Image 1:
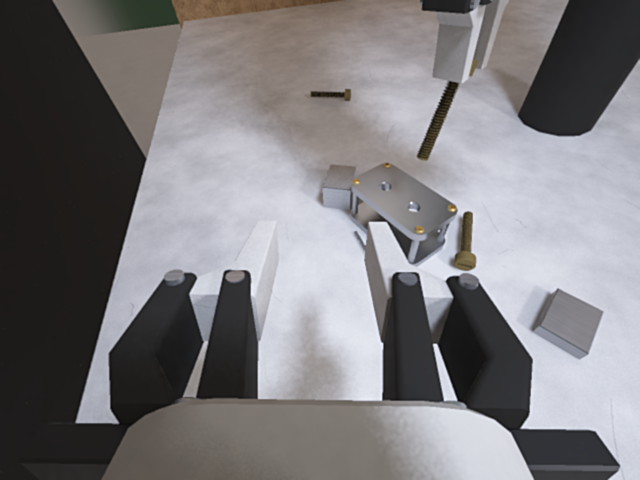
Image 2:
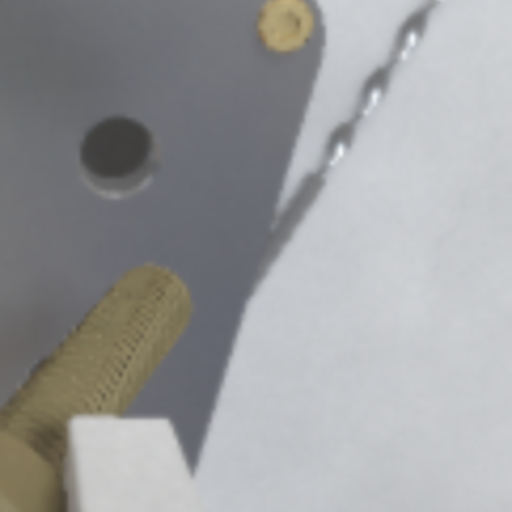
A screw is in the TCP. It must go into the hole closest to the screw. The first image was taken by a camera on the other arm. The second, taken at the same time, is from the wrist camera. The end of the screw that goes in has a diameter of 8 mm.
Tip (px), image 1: (422, 158)
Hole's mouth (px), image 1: (413, 206)
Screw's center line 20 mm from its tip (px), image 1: (435, 126)
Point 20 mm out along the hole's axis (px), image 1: (419, 185)
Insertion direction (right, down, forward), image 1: [0.06, 0.64, 0.76]
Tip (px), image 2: (152, 303)
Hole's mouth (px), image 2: (118, 156)
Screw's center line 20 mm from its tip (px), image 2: (92, 377)
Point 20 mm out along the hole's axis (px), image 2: (135, 209)
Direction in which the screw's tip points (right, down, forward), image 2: [0.36, -0.43, 0.83]
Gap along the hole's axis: 40.8 mm
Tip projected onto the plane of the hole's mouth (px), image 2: (115, 177)
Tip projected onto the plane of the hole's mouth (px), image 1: (411, 205)
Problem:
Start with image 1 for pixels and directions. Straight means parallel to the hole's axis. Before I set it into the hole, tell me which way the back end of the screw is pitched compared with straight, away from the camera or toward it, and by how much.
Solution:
Away from the camera by 19°
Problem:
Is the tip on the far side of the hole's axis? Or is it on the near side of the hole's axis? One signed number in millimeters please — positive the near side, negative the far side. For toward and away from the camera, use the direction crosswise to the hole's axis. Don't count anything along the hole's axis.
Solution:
-1.2
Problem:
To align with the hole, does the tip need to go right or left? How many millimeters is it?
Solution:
2.2 mm right
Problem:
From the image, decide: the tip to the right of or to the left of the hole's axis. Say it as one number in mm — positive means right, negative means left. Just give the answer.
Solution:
-2.2
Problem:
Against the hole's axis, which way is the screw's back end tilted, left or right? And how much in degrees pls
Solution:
10 deg right
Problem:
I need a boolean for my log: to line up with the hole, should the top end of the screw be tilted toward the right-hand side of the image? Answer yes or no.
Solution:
no
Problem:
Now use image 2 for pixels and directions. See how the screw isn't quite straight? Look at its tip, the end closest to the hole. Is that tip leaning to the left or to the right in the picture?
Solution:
Right
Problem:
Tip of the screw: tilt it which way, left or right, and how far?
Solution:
19° to the left
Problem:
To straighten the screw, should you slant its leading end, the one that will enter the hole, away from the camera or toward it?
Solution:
toward
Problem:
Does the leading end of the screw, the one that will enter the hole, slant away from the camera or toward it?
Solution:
away
